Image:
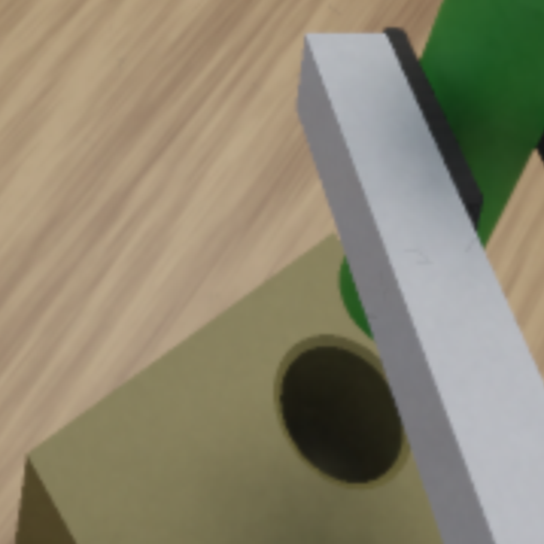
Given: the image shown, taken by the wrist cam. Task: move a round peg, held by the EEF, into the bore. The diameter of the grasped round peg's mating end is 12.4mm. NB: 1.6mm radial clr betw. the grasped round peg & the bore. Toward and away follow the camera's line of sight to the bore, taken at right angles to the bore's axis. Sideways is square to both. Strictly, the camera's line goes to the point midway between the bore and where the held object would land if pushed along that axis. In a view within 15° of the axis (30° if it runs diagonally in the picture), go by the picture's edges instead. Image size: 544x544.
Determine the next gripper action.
It's lined up and straight, so slide it straight in.

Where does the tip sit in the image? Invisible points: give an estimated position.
(391, 297)

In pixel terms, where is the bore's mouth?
(342, 409)

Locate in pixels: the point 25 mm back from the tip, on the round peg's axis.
(439, 187)

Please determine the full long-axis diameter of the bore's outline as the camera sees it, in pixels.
147

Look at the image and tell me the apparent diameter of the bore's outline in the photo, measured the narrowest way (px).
111

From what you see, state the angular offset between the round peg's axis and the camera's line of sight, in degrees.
29

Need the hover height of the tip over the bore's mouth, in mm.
29.3

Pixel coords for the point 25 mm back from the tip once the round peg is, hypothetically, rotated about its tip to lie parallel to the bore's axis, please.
(439, 187)
